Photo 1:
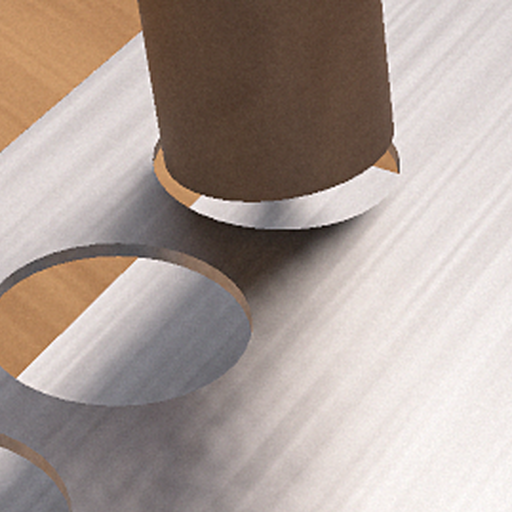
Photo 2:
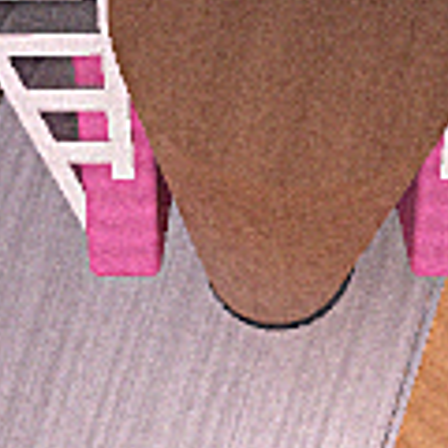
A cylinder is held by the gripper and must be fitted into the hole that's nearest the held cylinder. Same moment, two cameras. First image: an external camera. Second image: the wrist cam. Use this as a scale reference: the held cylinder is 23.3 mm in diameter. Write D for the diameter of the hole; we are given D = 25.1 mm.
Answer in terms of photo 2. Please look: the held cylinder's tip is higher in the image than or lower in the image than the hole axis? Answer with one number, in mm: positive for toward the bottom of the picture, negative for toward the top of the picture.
0.0
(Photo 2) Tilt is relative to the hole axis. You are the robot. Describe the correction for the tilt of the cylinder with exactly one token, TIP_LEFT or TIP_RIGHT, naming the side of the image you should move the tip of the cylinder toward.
TIP_RIGHT
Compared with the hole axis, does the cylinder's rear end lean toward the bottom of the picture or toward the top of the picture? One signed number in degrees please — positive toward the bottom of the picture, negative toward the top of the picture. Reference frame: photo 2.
+1
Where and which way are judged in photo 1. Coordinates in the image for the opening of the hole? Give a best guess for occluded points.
[275, 159]
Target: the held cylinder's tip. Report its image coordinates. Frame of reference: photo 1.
[277, 141]
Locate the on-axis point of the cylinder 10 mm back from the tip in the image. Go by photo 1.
[266, 52]
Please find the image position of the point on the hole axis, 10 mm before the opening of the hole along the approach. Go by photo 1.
[280, 73]
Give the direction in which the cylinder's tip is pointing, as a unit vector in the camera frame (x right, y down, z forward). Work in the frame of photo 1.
[0.19, 0.79, 0.58]
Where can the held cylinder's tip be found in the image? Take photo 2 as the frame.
[275, 250]
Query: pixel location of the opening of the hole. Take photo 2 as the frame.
[278, 253]
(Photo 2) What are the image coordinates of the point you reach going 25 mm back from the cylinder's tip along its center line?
[278, 226]
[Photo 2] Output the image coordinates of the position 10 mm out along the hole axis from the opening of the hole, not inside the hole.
[268, 243]
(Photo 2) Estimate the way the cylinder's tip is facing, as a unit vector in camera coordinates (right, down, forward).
[0.00, 0.12, 0.99]
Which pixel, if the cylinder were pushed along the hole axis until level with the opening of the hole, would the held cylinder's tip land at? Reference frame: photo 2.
[277, 252]
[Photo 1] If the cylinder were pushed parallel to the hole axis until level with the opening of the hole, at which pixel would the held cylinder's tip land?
[276, 159]
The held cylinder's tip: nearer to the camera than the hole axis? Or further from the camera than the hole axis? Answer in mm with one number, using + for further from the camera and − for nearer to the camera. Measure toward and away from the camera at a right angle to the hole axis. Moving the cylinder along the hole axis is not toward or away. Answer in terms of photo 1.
-0.1
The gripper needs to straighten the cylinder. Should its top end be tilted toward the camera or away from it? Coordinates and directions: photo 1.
toward
